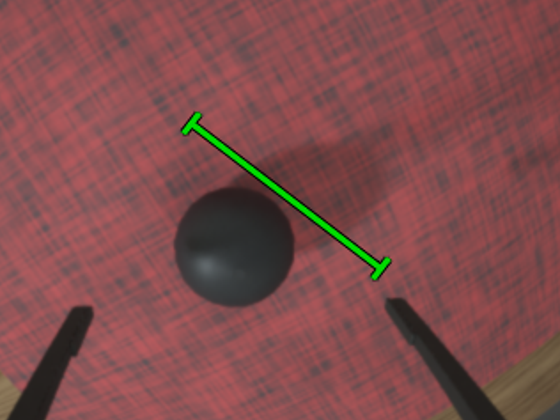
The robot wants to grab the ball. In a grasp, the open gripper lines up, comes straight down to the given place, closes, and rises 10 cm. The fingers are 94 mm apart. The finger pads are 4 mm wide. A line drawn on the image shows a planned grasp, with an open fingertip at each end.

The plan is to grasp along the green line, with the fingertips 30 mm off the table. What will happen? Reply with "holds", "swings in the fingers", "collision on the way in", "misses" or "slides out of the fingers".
misses
